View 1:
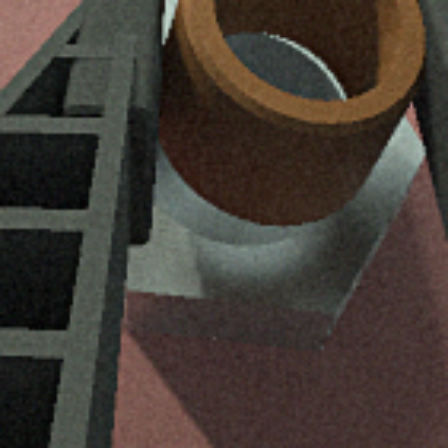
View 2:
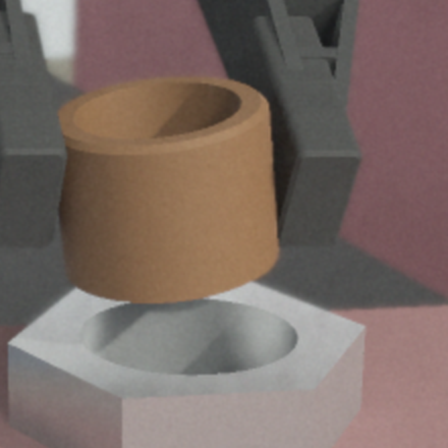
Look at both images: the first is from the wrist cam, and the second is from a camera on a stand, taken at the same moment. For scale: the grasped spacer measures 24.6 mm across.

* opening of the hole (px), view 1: (241, 130)
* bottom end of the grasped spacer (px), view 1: (265, 110)
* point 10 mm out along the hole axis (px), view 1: (250, 84)
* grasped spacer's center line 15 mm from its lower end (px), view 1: (301, 29)
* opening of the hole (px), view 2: (188, 334)
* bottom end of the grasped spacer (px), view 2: (171, 258)
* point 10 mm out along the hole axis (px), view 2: (190, 252)
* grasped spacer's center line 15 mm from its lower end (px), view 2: (159, 135)
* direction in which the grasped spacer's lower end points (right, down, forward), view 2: [0.12, 0.89, 0.44]
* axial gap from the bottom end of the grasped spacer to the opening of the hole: 8.6 mm
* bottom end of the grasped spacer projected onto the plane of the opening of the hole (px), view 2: (169, 329)
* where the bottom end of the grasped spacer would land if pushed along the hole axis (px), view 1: (256, 149)

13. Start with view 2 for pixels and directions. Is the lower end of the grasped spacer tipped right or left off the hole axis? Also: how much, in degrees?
right, 6°

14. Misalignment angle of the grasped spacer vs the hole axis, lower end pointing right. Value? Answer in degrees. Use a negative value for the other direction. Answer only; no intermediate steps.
6

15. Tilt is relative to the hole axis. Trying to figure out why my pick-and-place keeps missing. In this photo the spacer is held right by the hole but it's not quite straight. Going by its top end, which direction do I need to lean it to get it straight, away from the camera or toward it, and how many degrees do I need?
Away from the camera, 4°

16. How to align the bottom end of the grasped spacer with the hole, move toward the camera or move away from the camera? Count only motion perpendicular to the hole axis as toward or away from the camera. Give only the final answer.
toward

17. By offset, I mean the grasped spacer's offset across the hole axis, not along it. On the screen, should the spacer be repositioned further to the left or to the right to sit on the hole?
It should be repositioned further to the right.

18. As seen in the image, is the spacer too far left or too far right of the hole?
Too far left
